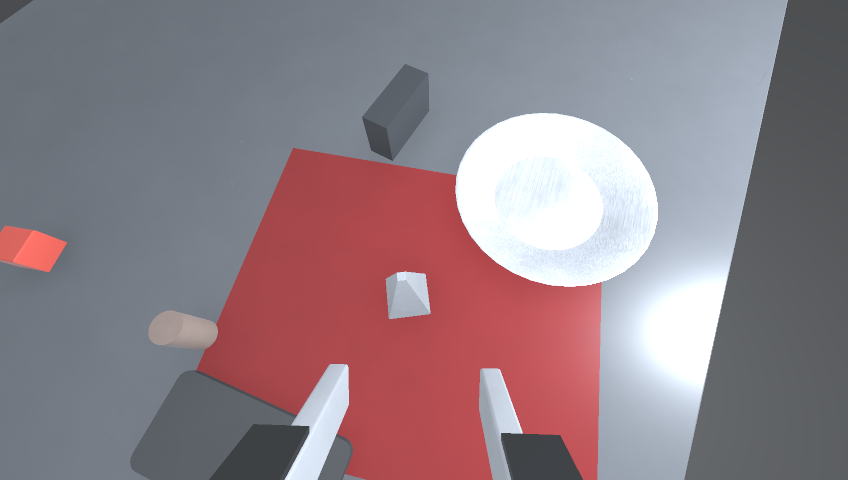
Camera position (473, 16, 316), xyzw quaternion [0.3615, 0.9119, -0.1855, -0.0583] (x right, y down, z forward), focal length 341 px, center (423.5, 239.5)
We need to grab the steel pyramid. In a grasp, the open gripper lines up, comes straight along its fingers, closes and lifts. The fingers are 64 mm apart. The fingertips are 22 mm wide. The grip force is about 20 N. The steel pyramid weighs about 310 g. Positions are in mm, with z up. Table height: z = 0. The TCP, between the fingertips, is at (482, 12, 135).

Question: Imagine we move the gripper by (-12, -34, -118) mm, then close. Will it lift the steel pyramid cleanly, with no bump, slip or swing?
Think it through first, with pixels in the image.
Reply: Open fingertips: (367, 341) and (442, 343)
Their height above the table: 17 mm
Way in: clear.
Between the pads: nothing. They close 25 mm short of it.
Answer: No.

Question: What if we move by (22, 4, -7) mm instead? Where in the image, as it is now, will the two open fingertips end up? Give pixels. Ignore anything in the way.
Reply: (320, 424) and (451, 429)

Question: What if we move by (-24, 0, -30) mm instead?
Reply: (391, 355) and (501, 358)
